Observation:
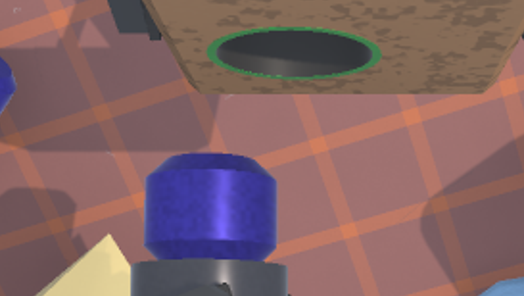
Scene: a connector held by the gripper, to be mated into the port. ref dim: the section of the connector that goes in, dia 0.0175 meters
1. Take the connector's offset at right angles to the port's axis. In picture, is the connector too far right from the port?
No
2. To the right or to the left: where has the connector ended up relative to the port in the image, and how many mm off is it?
To the left, 10 mm
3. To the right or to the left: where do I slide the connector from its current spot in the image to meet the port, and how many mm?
To the right, 10 mm
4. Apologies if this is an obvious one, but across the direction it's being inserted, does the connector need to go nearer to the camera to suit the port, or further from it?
nearer
